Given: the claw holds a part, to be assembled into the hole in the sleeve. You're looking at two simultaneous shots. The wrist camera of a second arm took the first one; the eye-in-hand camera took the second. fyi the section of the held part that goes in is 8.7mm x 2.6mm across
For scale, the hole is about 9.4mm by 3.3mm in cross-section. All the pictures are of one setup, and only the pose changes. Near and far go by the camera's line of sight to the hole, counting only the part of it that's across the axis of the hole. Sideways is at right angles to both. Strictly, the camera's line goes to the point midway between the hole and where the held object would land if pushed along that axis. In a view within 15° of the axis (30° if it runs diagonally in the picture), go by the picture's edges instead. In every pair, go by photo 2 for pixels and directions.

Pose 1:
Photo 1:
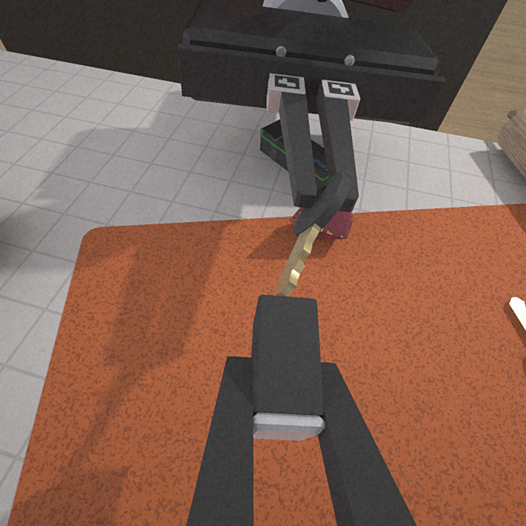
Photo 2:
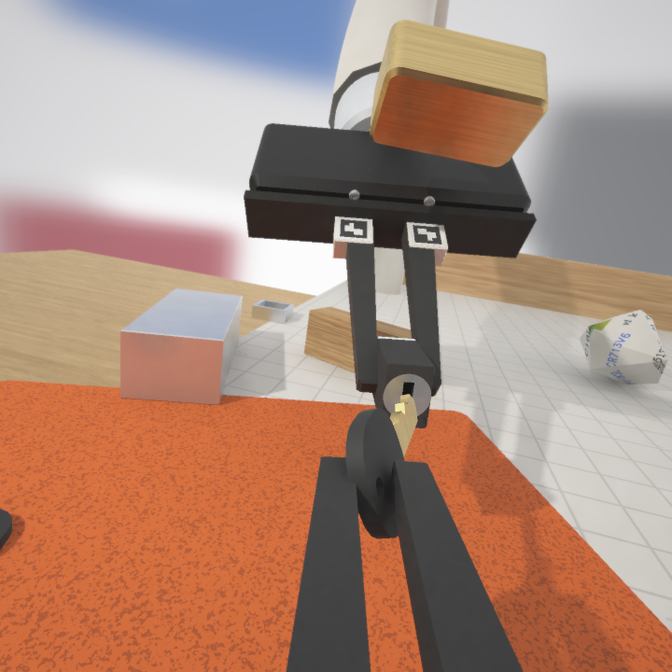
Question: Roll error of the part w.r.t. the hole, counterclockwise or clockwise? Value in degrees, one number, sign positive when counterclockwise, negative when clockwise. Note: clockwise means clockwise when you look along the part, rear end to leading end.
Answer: 23.9
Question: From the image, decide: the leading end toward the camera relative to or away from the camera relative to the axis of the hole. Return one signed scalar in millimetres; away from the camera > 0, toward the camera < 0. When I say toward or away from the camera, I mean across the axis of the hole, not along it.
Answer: 0.0
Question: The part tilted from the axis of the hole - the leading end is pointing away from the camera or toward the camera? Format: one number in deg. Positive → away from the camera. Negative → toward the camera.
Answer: 10.9
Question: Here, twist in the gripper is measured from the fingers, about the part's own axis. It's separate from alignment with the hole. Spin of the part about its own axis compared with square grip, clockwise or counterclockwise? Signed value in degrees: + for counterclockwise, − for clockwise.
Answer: 23.8
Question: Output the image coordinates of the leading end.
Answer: [410, 403]

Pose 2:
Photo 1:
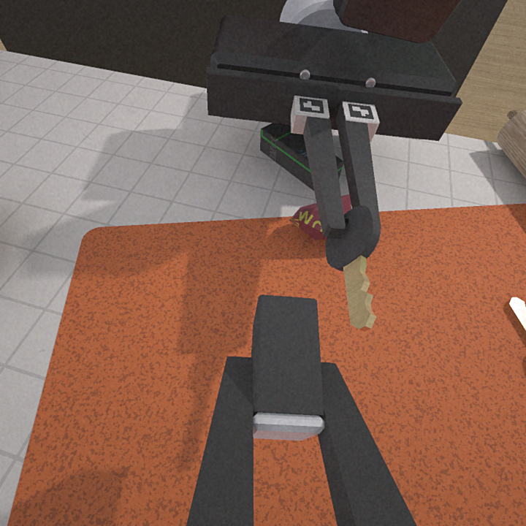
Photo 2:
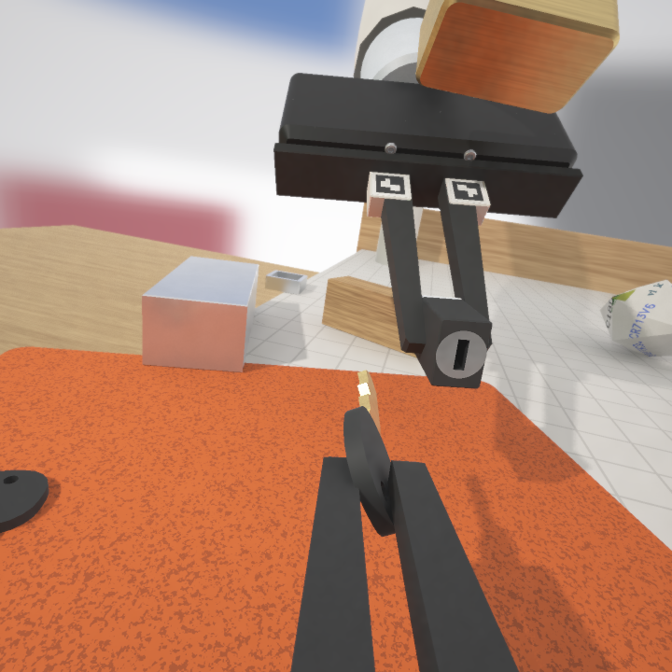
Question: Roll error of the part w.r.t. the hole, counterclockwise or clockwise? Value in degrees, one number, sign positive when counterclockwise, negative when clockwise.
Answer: 27.2
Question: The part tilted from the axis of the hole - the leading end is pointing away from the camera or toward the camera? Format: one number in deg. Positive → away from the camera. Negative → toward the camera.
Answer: -4.0
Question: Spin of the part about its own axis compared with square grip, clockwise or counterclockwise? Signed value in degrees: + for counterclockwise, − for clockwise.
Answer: 27.3
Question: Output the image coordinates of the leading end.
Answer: [366, 377]

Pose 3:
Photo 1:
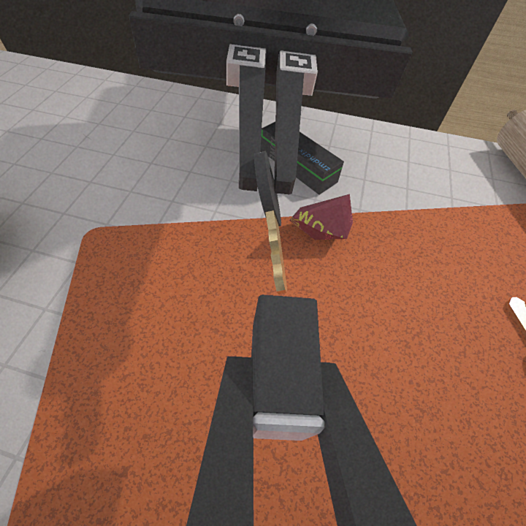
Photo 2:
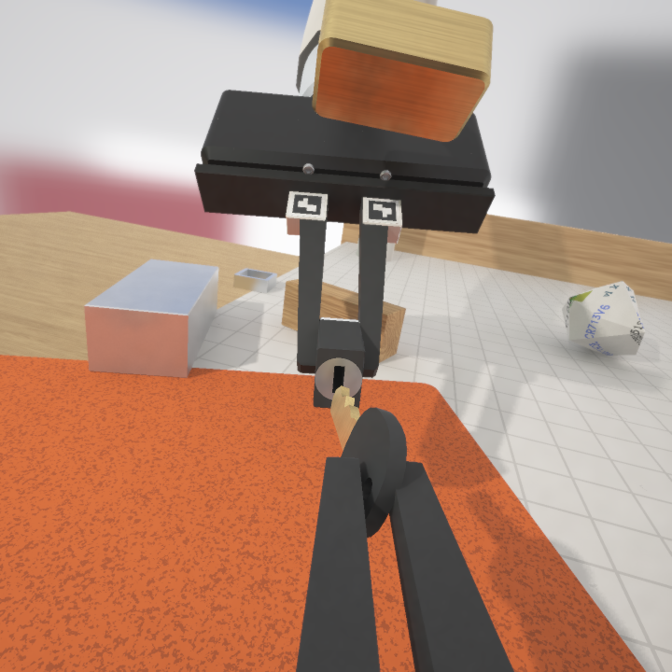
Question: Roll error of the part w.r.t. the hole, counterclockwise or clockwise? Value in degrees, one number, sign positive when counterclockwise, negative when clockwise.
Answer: -18.8
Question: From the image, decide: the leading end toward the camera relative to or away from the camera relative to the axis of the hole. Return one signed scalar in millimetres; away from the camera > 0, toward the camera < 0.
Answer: 1.4
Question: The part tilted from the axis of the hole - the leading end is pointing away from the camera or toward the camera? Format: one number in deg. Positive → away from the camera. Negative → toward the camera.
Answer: 4.3
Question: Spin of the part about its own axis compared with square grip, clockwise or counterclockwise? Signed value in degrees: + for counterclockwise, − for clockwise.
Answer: -18.4
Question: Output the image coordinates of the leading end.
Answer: [338, 394]

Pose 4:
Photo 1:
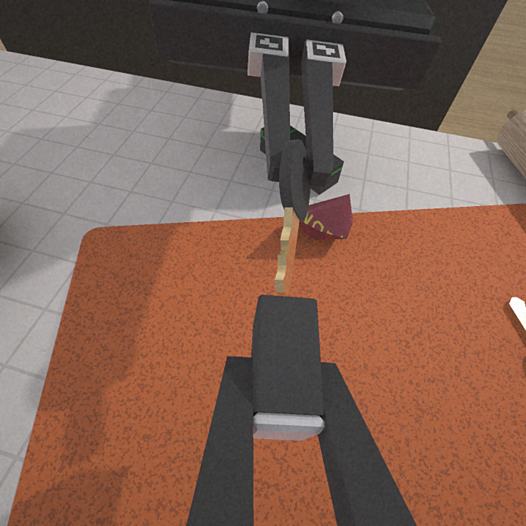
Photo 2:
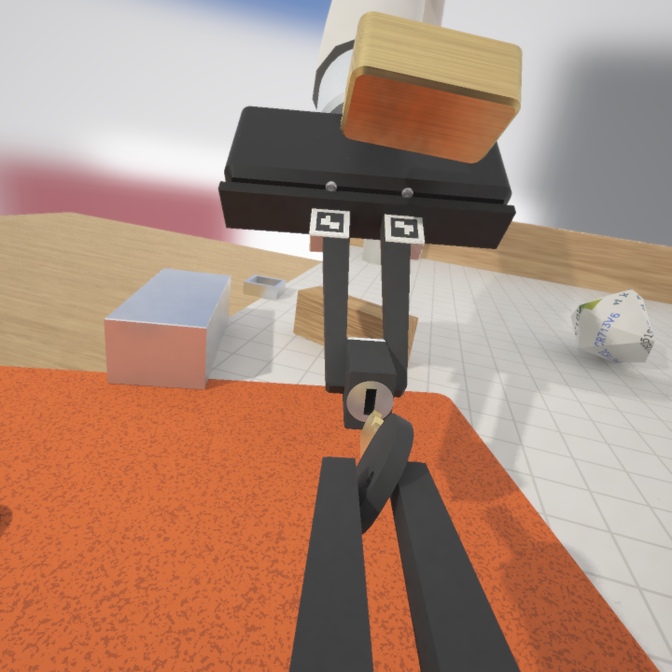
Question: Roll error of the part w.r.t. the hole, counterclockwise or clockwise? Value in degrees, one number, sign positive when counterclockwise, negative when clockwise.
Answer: -24.1
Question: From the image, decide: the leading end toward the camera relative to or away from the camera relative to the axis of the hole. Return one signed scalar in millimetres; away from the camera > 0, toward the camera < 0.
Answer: 2.2
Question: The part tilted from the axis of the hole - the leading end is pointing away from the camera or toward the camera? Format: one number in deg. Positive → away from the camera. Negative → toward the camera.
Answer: 16.9
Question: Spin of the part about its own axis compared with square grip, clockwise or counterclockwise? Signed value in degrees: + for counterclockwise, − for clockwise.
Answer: -24.8
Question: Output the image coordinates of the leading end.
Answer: [371, 420]
